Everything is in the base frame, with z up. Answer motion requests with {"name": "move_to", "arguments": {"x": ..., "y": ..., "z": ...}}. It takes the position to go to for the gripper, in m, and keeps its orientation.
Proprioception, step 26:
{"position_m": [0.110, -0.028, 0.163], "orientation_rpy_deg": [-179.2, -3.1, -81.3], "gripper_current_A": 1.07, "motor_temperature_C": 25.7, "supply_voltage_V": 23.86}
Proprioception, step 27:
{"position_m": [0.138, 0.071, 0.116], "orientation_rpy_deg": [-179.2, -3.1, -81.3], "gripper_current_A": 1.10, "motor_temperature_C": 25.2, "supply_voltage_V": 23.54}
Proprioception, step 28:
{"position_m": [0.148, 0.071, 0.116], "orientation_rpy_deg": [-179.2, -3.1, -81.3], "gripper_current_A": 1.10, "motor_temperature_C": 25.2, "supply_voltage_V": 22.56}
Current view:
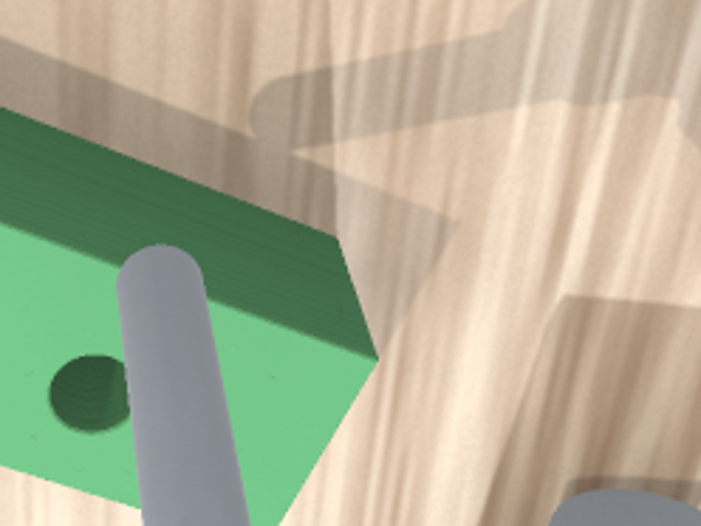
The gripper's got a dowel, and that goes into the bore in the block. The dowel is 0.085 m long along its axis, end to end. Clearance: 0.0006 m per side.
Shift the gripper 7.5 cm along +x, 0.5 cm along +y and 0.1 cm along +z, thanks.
{"name": "move_to", "arguments": {"x": 0.223, "y": 0.076, "z": 0.117}}
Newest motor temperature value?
25.2 C
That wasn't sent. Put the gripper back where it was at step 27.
{"name": "move_to", "arguments": {"x": 0.138, "y": 0.071, "z": 0.116}}
